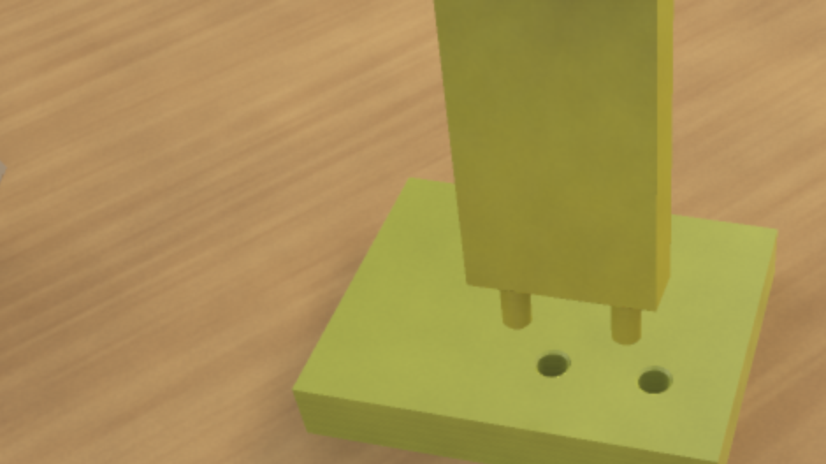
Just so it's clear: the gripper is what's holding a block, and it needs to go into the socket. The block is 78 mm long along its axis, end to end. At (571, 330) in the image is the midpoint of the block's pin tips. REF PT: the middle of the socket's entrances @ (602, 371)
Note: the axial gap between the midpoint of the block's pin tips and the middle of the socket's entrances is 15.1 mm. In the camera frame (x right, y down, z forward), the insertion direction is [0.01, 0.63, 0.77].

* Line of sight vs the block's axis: 53.2°
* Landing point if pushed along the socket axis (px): (577, 394)
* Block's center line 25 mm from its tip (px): (564, 192)
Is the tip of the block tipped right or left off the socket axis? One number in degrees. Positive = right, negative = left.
-1.9
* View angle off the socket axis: 42.7°
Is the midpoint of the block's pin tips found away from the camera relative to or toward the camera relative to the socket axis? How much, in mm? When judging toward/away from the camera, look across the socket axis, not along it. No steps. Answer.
4.6 mm toward
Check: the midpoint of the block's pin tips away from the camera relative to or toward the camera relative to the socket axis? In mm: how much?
4.6 mm toward
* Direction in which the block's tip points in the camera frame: [-0.01, 0.74, 0.67]
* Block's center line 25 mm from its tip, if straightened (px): (559, 207)
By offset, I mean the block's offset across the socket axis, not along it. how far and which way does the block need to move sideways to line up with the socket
4.5 mm right
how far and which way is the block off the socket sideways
4.5 mm left
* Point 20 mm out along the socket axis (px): (596, 285)
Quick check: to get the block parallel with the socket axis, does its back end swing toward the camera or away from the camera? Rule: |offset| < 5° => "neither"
Toward
